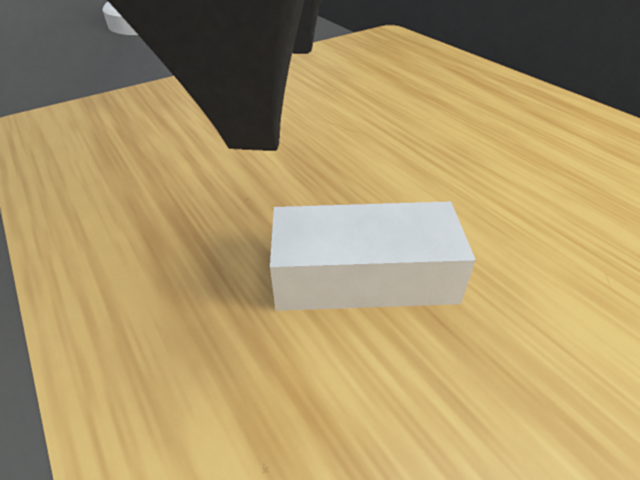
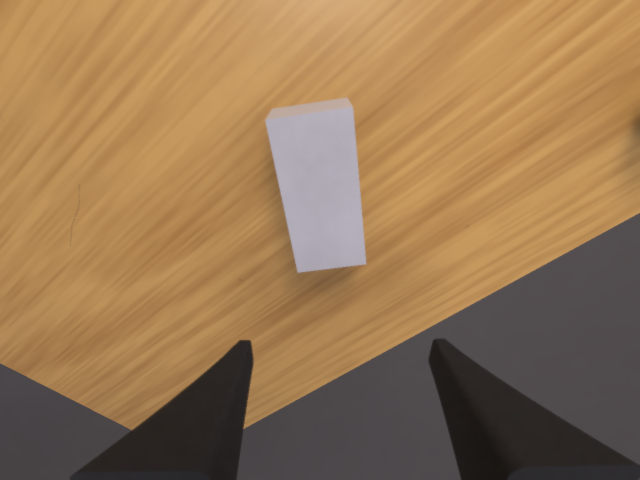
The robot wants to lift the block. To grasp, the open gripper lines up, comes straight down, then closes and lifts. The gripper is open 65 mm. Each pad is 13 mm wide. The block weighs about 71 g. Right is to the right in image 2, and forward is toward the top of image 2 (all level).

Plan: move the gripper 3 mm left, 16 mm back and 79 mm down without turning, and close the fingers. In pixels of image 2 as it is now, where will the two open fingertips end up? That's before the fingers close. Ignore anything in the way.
(270, 264) and (381, 264)

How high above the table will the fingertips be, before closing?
10 mm

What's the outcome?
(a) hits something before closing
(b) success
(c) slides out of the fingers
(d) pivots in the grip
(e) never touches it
c

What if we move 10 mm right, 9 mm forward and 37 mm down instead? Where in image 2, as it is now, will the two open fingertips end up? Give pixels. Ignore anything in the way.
(286, 270) and (432, 270)

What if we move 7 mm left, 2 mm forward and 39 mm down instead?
(251, 281) and (392, 280)
